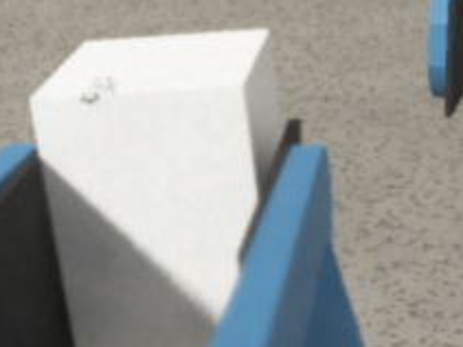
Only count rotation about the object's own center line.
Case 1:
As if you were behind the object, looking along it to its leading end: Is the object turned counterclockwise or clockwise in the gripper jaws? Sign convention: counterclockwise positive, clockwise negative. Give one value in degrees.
5

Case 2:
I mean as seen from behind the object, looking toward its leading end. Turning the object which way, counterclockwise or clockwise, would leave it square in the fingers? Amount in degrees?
Clockwise, 5 deg

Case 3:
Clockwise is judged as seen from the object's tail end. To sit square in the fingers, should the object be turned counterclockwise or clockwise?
Clockwise

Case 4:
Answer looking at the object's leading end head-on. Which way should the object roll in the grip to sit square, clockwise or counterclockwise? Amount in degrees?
Counterclockwise, 5 deg
